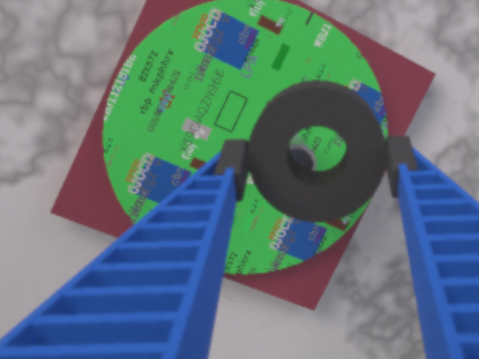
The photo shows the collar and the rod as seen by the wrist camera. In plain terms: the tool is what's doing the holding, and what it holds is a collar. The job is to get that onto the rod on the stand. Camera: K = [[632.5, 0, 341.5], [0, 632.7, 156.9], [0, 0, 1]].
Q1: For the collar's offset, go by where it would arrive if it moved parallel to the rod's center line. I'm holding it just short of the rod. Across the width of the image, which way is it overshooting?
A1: To the right.
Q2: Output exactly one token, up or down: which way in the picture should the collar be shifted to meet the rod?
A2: down
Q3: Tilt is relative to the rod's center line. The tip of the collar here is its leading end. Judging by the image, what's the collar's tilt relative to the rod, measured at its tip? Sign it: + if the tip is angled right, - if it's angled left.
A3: 12°
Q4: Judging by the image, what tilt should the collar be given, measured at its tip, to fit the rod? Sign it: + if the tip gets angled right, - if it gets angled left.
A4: -12°
